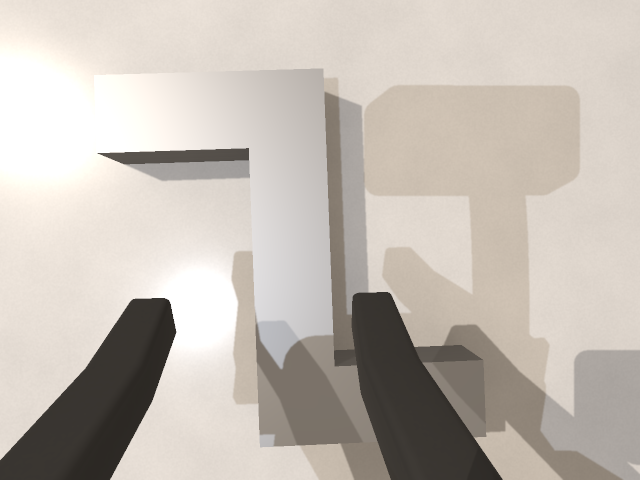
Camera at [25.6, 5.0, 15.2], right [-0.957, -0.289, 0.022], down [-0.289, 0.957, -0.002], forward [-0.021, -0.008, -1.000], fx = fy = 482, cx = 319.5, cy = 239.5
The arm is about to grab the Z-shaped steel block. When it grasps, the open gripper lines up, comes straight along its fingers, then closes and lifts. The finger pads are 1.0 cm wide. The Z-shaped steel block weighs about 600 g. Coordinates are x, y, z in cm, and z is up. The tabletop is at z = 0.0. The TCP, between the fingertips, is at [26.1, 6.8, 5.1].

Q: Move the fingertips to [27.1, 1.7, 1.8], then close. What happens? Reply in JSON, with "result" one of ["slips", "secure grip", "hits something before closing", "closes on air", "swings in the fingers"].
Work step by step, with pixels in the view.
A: Open fingertips: [224, 109] and [358, 106]
Their height above the table: 1.8 cm
Way in: a finger hits the Z-shaped steel block at [199, 130].
Answer: {"result": "hits something before closing"}

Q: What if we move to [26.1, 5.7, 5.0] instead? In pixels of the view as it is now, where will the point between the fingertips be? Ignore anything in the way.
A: [279, 261]
